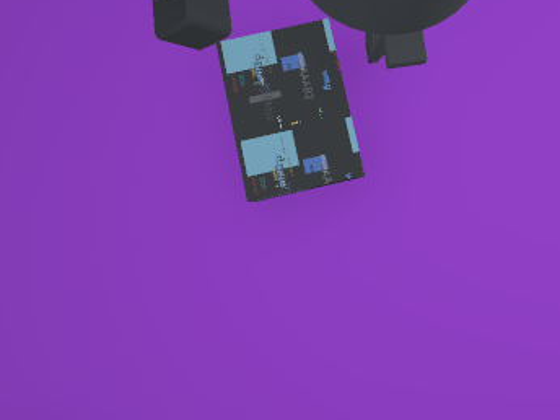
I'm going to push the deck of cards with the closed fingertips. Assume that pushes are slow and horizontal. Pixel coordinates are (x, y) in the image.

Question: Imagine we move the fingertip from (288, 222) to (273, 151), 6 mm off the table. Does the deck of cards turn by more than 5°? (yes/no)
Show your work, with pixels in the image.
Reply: In the image, it goes mostly up.
The center of mass is at (291, 111).
The push's line passes left of the center of mass.
Pushing up, left of the center of mass, turns it clockwise.
Answer: yes
